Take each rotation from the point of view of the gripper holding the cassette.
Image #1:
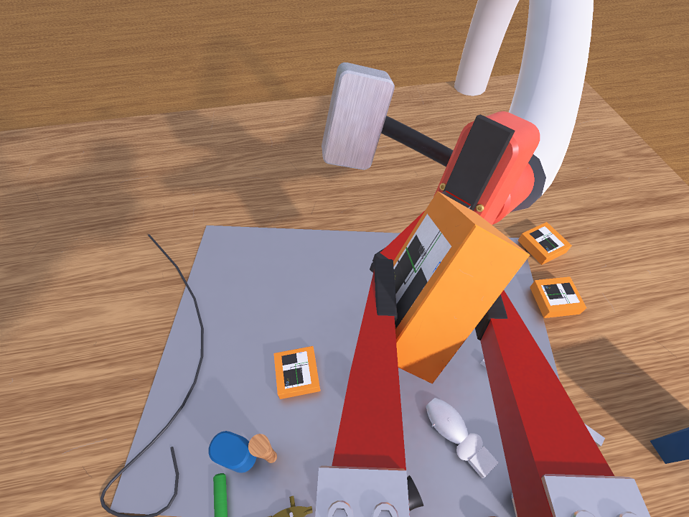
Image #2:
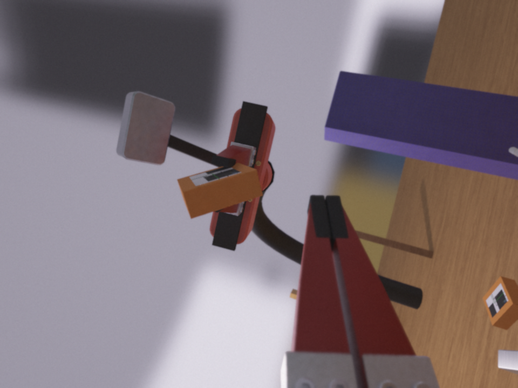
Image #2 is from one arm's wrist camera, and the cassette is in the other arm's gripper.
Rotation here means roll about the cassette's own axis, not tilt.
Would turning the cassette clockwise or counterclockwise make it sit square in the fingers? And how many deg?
27.4° counterclockwise

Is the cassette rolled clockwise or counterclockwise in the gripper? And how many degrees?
27.4° clockwise

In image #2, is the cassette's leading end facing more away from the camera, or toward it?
toward
